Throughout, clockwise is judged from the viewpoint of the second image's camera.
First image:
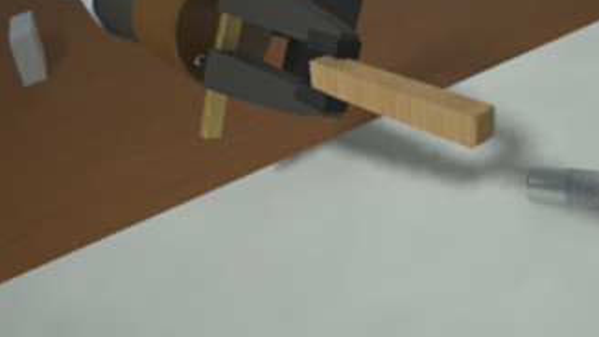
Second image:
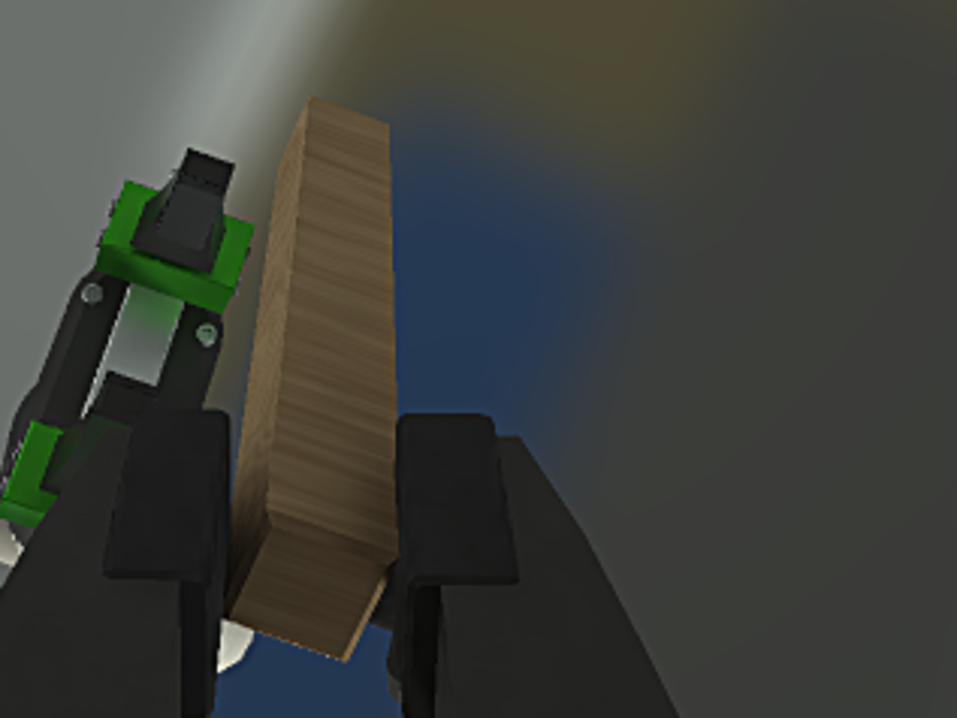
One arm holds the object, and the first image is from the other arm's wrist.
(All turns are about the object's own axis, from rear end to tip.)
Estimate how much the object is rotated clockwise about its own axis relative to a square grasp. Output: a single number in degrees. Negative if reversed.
+21
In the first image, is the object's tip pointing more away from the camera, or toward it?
toward
